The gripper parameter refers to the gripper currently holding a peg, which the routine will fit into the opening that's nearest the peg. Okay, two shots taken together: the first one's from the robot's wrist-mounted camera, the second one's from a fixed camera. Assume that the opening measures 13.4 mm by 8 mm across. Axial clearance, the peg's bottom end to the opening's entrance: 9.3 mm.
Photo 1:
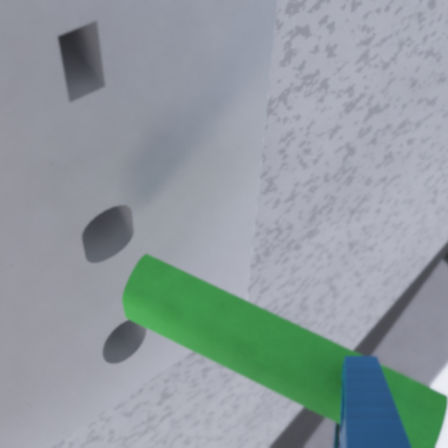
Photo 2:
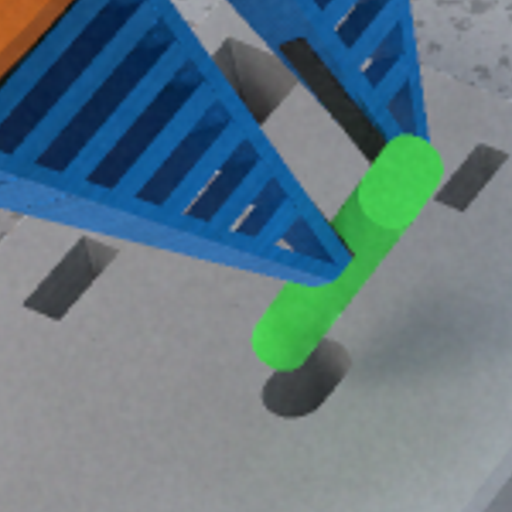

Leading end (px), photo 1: [136, 286]
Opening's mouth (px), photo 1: [108, 234]
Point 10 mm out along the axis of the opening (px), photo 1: [141, 288]
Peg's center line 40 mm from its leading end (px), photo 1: [407, 417]
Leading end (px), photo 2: [291, 326]
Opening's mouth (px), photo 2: [306, 377]
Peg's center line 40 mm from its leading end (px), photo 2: [391, 194]
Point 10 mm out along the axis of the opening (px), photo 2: [293, 323]
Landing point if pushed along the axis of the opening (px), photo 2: [303, 377]
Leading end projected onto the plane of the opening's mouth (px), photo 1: [106, 236]
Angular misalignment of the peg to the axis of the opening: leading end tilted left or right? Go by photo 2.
Left
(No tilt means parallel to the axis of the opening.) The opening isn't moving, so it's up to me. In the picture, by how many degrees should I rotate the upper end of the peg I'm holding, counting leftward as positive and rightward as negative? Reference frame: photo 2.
20.6°
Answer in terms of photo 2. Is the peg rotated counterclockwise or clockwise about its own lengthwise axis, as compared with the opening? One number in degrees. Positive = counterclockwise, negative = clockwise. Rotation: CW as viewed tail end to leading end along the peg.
+3.7
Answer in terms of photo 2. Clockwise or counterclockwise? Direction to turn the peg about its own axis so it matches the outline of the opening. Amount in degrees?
Clockwise, 3.7°
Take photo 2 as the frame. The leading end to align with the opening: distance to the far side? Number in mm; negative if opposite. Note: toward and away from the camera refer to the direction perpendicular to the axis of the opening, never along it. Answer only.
-0.2
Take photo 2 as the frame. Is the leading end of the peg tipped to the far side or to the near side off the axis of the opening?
Far side
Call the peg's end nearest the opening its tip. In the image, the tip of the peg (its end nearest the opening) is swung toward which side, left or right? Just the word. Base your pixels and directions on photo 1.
left
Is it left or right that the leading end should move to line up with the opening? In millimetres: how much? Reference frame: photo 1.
Right, 0.4 mm
